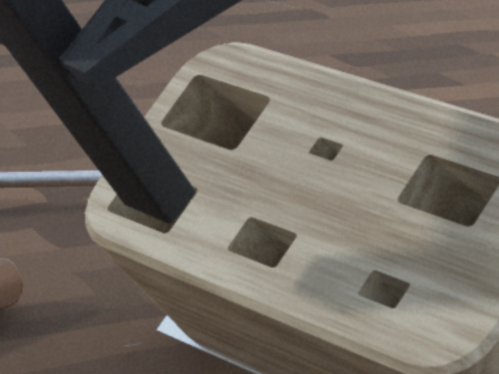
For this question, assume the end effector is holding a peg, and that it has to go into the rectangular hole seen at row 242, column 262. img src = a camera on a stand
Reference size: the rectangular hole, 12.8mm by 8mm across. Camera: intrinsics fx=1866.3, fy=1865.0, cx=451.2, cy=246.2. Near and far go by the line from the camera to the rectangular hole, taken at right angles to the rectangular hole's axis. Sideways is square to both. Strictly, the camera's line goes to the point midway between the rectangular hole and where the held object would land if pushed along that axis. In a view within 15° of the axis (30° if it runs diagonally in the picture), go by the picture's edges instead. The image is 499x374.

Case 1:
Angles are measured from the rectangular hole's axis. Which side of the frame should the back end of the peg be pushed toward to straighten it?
Left
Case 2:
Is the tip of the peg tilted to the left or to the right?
The tip is tilted to the left.
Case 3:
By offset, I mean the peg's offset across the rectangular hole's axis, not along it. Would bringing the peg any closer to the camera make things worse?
Yes
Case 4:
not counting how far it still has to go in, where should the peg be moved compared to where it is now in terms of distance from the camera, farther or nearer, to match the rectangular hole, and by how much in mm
farther, 2.8 mm
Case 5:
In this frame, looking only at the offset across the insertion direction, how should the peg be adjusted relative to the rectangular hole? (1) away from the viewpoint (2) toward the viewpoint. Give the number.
1
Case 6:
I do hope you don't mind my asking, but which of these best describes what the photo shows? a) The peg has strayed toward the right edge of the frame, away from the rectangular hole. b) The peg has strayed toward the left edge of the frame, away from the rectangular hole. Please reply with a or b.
b
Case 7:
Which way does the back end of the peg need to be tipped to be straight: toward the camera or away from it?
The back end needs to be tipped toward the camera.
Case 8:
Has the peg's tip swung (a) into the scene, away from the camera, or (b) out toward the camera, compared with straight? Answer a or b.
b
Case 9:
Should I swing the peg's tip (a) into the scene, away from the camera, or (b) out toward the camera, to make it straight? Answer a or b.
a
